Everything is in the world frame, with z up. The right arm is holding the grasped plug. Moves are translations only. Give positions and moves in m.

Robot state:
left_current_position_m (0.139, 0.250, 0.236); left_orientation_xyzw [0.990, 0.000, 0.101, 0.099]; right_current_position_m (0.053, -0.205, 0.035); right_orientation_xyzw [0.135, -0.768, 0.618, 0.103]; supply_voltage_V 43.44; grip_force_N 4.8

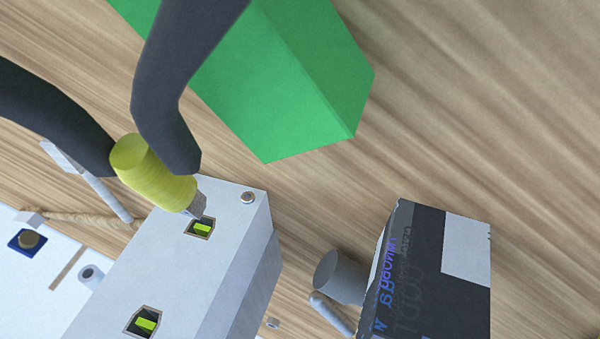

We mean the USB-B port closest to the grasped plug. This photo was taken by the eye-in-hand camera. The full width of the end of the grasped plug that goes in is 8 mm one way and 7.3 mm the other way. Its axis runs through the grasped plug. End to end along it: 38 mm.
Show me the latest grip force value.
4.8 N
